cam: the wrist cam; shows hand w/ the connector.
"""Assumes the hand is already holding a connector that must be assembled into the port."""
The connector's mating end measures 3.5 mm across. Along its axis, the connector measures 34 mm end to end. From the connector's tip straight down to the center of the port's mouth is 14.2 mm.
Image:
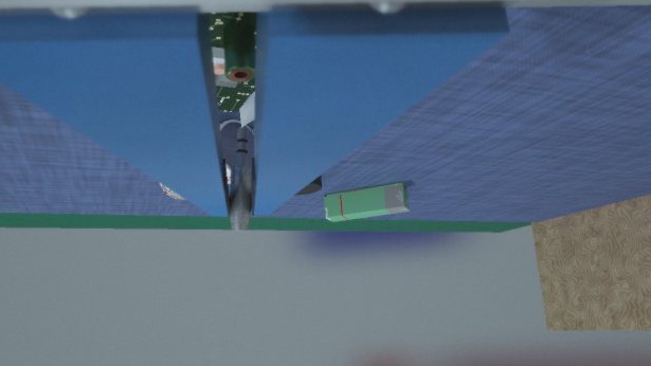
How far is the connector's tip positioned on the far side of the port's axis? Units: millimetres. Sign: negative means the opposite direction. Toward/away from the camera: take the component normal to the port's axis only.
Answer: 8.4
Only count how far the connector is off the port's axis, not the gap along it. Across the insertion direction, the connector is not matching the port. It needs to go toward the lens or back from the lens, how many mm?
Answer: Toward the lens, 8.4 mm.
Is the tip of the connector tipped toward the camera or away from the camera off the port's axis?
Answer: Toward
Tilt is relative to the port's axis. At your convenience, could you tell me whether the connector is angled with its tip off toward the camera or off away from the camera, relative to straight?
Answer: Toward
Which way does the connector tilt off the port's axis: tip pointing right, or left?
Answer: Right
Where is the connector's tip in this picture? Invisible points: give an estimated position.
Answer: (242, 127)
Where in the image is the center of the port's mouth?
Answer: (240, 75)
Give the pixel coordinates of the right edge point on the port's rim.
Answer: (247, 74)
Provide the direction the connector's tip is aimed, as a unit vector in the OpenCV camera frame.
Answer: [0.03, -0.99, 0.11]
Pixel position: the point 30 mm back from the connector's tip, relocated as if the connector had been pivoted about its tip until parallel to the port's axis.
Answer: (246, 216)
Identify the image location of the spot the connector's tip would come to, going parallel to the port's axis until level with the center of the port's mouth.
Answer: (241, 87)
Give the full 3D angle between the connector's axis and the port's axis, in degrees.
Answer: 6°
